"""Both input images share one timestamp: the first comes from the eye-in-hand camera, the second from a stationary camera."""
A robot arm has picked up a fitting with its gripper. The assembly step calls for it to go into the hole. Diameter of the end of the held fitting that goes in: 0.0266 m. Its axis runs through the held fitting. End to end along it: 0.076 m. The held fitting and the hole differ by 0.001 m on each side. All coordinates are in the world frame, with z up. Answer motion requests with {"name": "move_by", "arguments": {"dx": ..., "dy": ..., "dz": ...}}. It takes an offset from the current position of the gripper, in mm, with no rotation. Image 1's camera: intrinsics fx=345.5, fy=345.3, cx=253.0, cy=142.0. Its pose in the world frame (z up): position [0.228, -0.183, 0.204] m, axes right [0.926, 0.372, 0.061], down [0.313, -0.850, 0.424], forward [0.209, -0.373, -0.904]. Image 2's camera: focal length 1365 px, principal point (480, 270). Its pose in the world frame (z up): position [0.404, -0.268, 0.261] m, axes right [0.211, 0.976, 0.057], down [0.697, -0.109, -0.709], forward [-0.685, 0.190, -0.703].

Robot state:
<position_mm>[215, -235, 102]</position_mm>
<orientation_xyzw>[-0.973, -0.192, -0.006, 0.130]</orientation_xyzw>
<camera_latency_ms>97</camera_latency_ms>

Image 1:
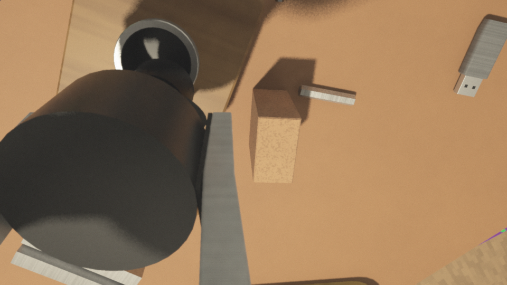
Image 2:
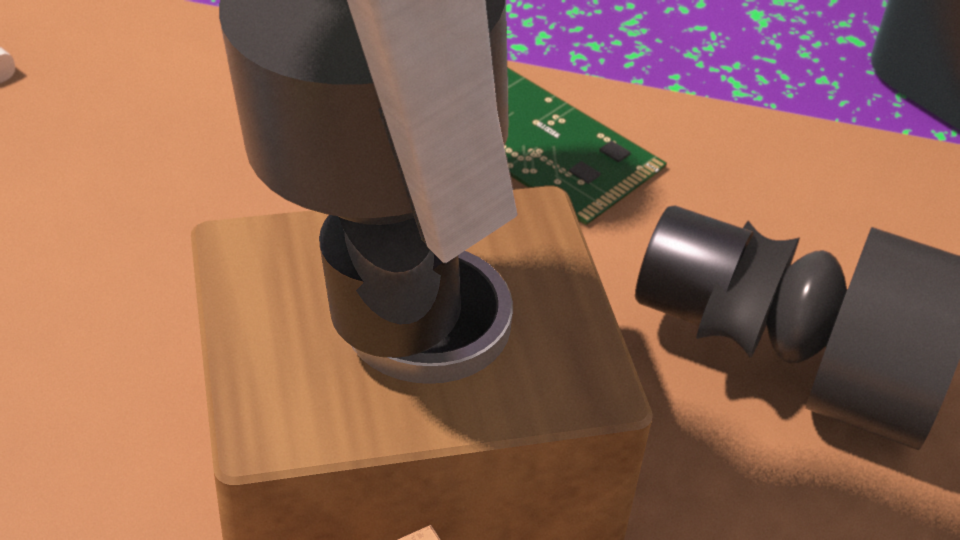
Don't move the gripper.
{"name": "move_by", "arguments": {"dx": 0, "dy": 0, "dz": 0}}
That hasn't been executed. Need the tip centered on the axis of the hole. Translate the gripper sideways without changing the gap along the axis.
{"name": "move_by", "arguments": {"dx": -6, "dy": 8, "dz": 0}}
